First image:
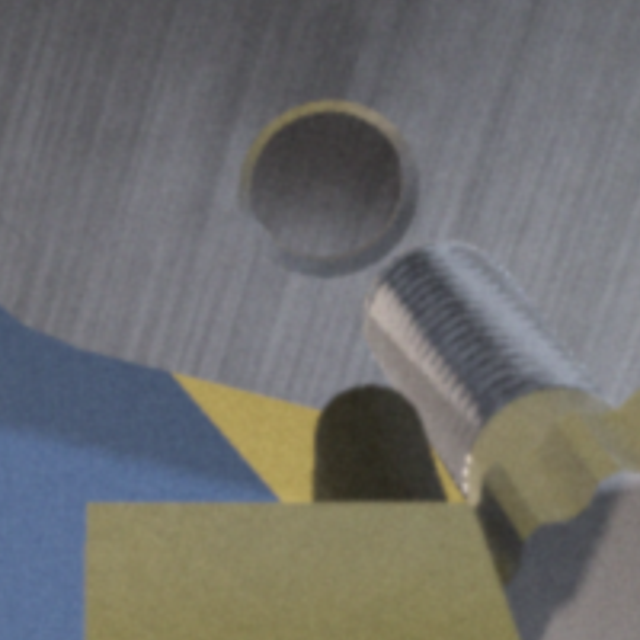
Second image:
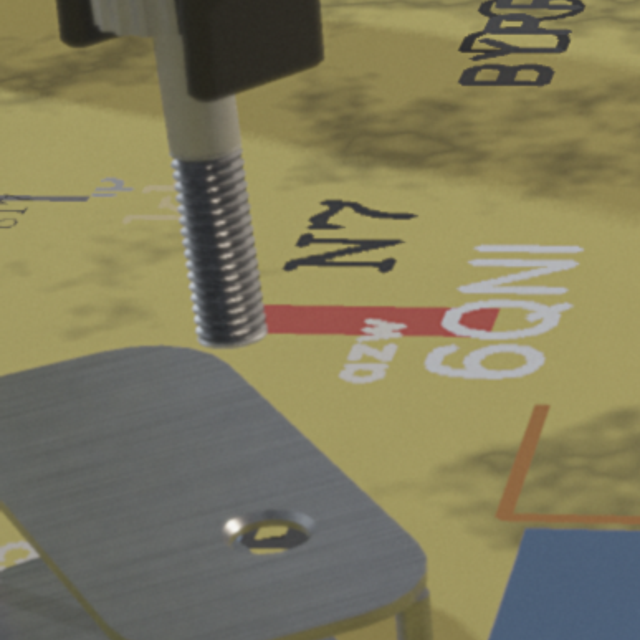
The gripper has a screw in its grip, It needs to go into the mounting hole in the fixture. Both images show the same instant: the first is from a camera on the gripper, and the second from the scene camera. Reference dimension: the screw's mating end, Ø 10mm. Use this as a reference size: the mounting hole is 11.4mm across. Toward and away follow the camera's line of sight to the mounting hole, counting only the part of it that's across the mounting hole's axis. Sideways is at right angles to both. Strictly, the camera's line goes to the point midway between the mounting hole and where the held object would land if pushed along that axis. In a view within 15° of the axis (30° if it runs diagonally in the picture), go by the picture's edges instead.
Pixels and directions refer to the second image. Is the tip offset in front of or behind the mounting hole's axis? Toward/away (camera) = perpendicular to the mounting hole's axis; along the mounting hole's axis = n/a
behind
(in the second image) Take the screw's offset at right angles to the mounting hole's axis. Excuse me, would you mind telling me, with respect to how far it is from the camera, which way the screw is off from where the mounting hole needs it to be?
Too far from the camera
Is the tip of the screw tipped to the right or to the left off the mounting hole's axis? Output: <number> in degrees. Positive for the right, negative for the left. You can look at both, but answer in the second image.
2
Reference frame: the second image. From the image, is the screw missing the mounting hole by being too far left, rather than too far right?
Yes
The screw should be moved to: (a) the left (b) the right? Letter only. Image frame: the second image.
b
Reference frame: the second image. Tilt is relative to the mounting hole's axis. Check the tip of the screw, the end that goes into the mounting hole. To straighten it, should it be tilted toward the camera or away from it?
Away from it
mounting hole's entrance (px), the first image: (328, 190)
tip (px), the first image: (437, 310)
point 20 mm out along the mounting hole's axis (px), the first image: (360, 269)
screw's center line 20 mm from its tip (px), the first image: (518, 423)
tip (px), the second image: (232, 337)
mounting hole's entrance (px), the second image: (268, 531)
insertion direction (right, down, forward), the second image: [0.02, 0.89, 0.46]
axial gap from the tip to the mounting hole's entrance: 28.9 mm
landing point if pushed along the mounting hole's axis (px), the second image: (252, 522)
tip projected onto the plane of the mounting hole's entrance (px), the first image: (381, 191)
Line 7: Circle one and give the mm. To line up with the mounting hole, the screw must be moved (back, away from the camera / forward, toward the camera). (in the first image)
Forward, toward the camera, 1.7 mm
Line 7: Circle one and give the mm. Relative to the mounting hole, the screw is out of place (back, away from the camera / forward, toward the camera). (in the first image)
Back, away from the camera, 1.7 mm
